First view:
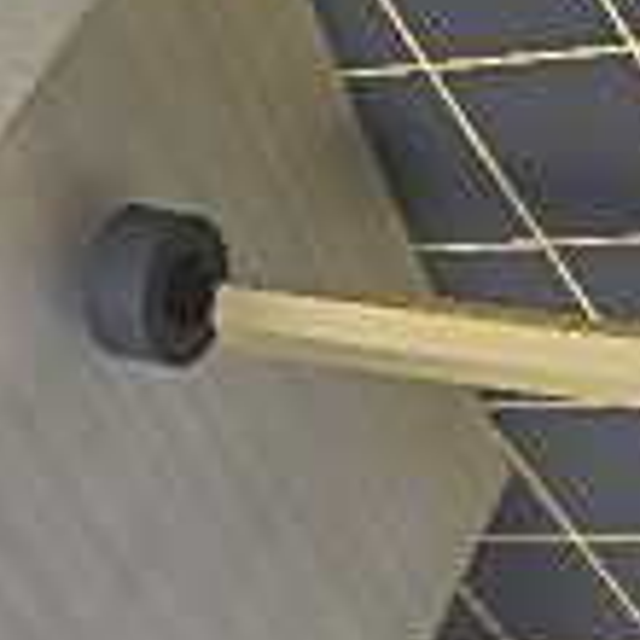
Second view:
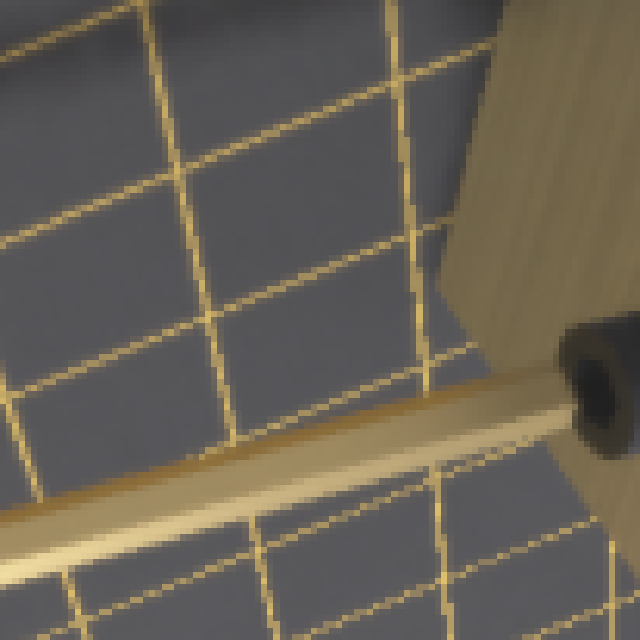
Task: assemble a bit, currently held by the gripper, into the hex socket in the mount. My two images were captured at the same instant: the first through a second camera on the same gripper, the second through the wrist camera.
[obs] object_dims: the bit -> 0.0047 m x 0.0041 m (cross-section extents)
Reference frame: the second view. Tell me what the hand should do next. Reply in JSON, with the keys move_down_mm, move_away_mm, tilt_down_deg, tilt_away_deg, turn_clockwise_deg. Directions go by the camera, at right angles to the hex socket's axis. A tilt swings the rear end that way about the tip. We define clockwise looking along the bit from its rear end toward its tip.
{"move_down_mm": 0.5, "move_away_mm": 0.9, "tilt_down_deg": -2, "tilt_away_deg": -2, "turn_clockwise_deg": 0}
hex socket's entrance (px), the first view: (187, 291)
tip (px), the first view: (230, 310)
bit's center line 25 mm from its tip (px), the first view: (583, 358)
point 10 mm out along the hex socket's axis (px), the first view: (322, 315)
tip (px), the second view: (560, 392)
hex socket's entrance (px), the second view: (594, 392)
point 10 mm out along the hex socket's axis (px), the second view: (459, 425)
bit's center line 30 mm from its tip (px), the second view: (141, 509)
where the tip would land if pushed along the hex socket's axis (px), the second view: (599, 383)
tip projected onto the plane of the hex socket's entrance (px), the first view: (192, 303)
